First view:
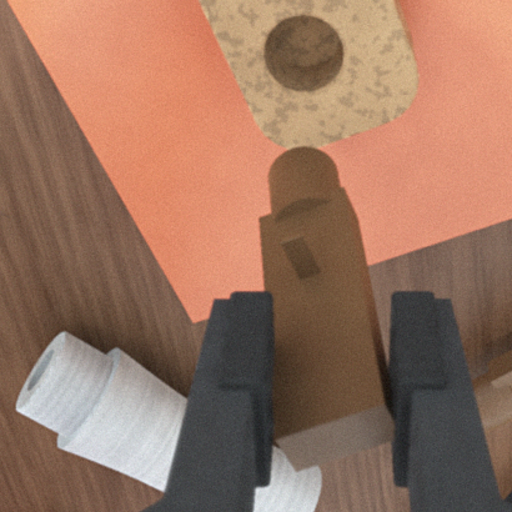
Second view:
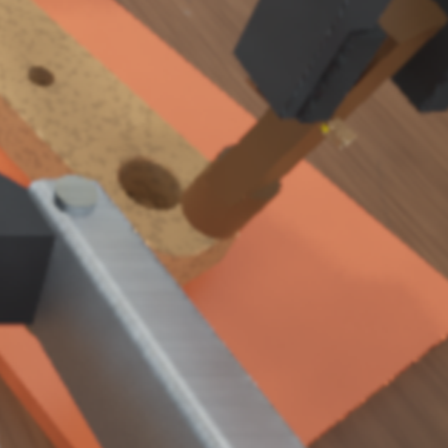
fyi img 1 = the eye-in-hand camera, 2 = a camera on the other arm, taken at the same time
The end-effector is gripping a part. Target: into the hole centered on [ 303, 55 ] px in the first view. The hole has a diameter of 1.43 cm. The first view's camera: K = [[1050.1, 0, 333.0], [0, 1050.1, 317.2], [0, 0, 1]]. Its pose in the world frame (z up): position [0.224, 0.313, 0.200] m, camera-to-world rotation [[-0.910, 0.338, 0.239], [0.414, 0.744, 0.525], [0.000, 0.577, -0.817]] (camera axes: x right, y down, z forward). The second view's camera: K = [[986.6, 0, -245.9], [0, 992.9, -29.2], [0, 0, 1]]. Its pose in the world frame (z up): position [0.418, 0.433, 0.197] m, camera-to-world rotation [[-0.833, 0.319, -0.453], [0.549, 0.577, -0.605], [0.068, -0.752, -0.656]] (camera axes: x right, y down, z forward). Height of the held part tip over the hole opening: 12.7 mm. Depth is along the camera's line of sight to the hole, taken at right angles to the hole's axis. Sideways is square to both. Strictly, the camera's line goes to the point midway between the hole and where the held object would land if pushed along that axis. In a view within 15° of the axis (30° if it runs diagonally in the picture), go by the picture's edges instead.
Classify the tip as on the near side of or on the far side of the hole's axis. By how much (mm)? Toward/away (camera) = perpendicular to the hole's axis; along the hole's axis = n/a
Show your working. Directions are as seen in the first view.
The first view: tip at [302, 175], hole at [303, 55]
The second view: tip at [208, 213], hole at [151, 183]
Let g be the gap along the axis, d the offset away from the first view's camera, and s the offset to the right in the first view
s ≈ 1.0 mm
In the first view it looks 20.5 mm out along the axis: 0.36 g + 0.93 d - 0.01 s = 20.5
In the second view it looks 0.1 mm out along the axis: 0.7 g - 0.54 d + 0.48 s = 0.1
Solving: g = 12.7 mm, d = 17.1 mm
Answer: 17.1 mm to the far side
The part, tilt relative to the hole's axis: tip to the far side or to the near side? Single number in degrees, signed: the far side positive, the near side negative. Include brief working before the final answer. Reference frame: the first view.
Tip at [302, 175]
50 mm back along its center line: [329, 371]
If it were straight, that would be at [294, 343]
The difference has a component of 28.3 px to the far side
At about 5.68 px/mm, that's 28.3 / 5.68 = 5.0 mm
Its tail end leans asin(5.0 / 50) = 6° that way, so its tip points to the near side
Answer: -6
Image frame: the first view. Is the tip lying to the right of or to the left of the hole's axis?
Right
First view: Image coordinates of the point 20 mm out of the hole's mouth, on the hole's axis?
[300, 101]
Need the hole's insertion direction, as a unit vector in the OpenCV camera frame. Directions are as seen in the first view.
[0.00, -0.58, 0.82]
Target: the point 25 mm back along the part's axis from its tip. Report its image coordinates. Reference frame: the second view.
[276, 145]
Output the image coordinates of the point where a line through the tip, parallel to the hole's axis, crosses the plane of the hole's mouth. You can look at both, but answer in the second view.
[186, 248]
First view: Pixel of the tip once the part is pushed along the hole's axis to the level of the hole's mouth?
[304, 143]
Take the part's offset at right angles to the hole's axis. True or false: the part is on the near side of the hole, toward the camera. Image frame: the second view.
True
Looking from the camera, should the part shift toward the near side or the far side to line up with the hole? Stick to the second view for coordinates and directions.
Far side
